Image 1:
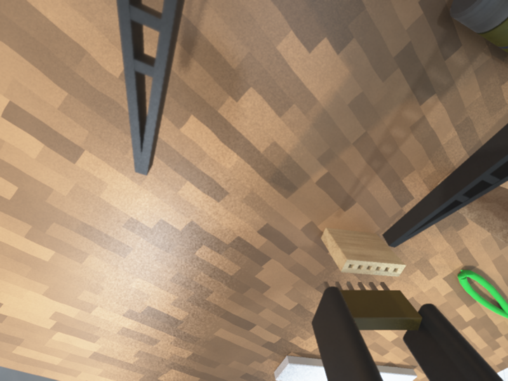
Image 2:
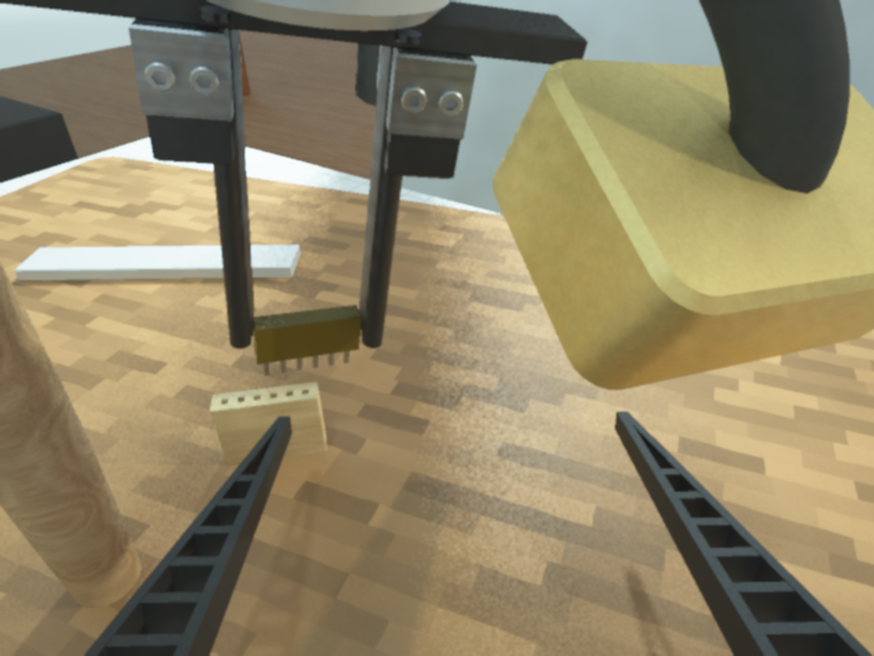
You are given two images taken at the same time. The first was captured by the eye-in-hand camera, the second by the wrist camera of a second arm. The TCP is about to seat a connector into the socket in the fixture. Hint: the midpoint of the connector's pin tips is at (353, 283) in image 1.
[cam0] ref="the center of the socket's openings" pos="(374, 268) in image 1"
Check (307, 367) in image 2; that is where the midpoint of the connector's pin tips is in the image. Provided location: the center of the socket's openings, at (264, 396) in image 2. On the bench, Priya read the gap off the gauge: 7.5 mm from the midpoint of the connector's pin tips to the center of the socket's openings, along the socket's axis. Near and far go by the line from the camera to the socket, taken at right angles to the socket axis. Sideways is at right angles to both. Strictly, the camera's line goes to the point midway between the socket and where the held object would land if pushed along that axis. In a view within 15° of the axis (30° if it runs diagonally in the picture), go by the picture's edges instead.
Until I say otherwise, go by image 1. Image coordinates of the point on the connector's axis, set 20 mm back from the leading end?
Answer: (376, 321)
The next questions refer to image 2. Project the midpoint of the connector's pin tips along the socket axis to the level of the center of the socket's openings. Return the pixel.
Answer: (310, 385)
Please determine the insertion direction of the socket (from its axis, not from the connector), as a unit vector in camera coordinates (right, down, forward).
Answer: [0.01, 0.81, 0.58]
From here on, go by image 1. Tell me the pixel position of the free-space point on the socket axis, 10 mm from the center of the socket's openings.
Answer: (387, 285)
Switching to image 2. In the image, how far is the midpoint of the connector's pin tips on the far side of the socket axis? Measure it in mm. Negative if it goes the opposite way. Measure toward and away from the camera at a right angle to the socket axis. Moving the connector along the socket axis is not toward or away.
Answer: 0.3
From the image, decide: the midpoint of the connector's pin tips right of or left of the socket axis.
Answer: Right
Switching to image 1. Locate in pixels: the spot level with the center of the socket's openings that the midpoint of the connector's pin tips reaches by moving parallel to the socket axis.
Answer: (345, 270)
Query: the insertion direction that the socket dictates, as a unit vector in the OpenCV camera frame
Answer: [-0.13, -0.46, 0.88]
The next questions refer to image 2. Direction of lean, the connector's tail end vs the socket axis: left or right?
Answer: Right
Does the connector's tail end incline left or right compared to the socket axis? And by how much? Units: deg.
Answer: Right, 7 deg
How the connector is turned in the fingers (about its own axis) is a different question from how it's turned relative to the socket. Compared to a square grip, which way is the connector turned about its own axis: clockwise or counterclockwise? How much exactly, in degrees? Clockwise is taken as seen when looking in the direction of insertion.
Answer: Counterclockwise, 12 deg
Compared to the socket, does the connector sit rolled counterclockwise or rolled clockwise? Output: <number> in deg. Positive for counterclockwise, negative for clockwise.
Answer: 12
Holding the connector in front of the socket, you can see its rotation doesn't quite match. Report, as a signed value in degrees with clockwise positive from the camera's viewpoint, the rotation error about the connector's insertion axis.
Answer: -12 degrees
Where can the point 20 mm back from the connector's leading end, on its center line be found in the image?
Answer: (307, 319)
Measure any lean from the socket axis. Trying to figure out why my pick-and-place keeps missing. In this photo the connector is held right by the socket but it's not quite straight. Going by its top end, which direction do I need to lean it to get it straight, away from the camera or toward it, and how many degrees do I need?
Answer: Away from the camera, 7°
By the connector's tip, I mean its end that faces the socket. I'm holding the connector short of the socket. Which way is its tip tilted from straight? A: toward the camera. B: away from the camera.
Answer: B
